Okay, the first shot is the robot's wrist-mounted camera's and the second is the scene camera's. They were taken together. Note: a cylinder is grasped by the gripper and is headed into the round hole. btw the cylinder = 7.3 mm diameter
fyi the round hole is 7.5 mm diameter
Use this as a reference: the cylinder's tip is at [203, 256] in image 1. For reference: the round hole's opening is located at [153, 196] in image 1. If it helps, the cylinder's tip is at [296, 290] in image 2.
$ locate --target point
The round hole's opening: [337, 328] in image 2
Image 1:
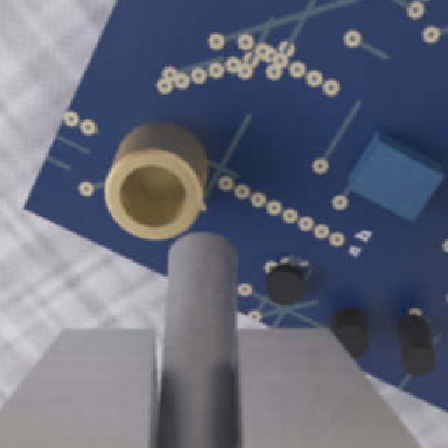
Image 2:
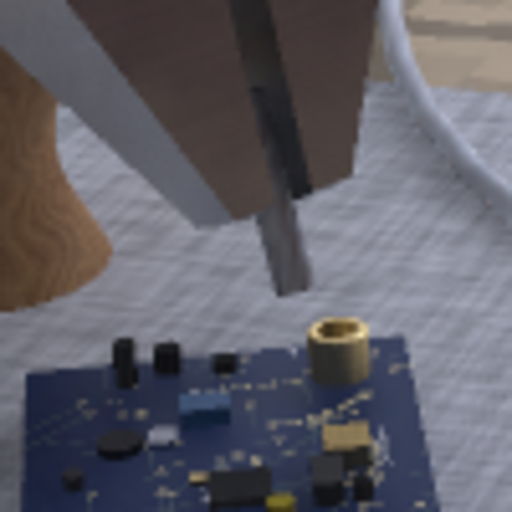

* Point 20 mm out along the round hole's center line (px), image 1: [128, 282]
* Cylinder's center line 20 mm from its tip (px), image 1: [197, 412]
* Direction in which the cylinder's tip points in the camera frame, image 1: [0.03, -0.78, 0.62]
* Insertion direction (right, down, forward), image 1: [0.08, -0.53, 0.85]
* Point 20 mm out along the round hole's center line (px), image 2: [332, 227]
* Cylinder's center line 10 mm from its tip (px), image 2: [281, 237]
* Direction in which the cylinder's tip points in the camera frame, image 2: [0.24, 0.97, 0.09]
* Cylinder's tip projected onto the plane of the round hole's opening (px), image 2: [298, 333]
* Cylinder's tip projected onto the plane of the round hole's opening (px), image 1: [209, 222]
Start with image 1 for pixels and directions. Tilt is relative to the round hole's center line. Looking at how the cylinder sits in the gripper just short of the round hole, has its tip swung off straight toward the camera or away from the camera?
Its tip has swung 18° toward the camera.
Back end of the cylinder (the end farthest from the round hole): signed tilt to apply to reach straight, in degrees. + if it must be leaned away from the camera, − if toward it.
-18°
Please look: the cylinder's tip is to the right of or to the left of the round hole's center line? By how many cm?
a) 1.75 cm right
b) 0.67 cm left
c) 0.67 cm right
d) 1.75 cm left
c
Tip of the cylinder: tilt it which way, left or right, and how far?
7° to the right
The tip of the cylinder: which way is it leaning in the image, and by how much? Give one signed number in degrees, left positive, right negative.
7°
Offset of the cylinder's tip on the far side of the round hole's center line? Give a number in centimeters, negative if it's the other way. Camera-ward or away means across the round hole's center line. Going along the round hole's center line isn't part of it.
0.15
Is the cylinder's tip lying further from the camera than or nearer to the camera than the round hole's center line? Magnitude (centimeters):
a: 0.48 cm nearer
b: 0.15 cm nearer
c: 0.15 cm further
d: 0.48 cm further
c
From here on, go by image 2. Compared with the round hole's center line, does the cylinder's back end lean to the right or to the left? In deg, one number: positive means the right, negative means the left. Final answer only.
-12
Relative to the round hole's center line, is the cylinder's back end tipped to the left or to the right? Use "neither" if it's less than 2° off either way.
Left
